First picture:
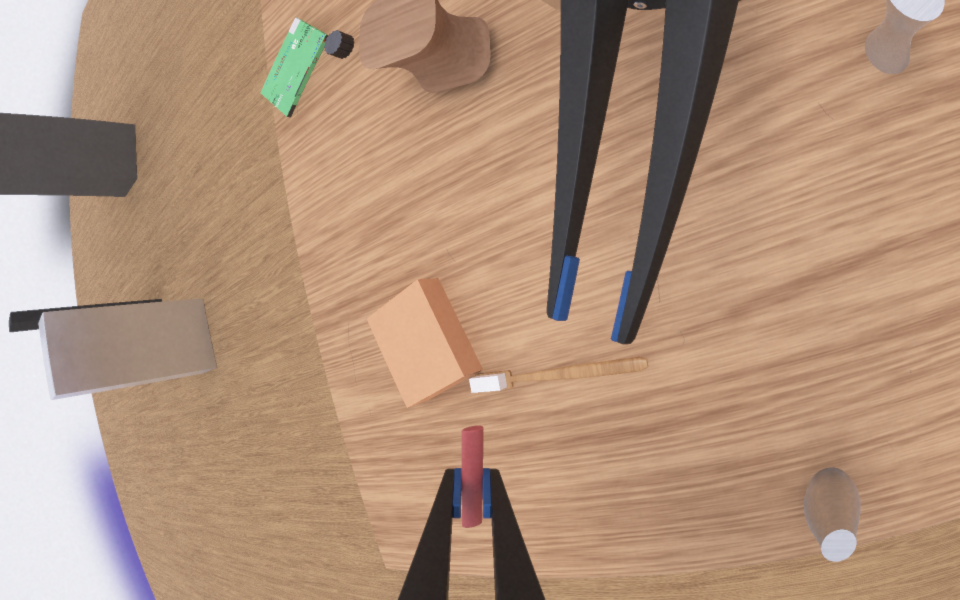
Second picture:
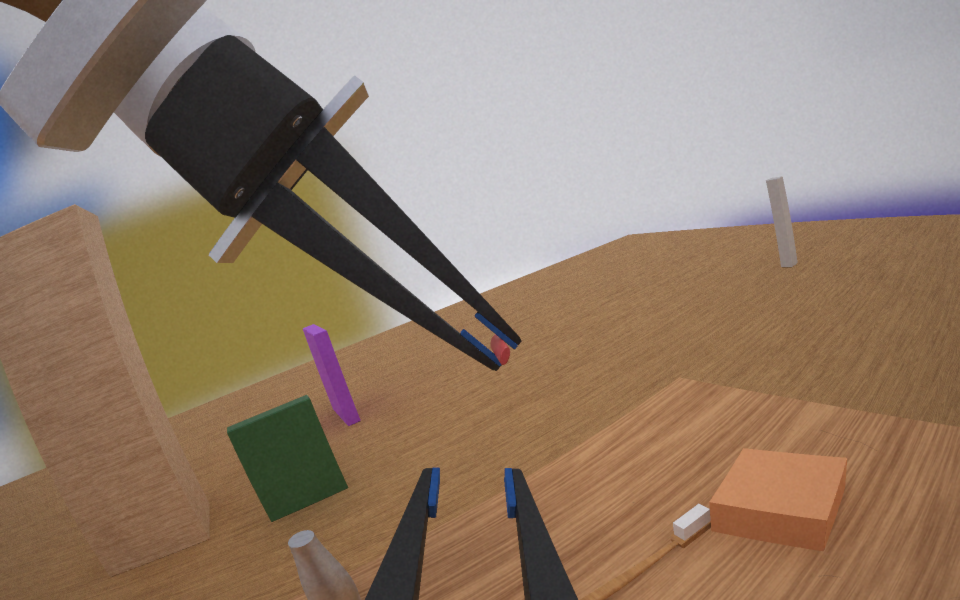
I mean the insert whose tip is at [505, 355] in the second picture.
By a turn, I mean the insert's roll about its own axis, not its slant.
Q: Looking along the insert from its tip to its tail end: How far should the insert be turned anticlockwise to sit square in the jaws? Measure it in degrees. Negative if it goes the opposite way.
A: -24.9

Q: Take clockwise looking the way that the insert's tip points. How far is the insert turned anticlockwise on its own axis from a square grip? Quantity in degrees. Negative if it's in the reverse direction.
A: -24.9

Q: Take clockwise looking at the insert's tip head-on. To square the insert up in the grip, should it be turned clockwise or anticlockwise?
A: clockwise

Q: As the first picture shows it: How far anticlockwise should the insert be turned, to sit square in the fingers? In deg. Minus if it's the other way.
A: -24.9
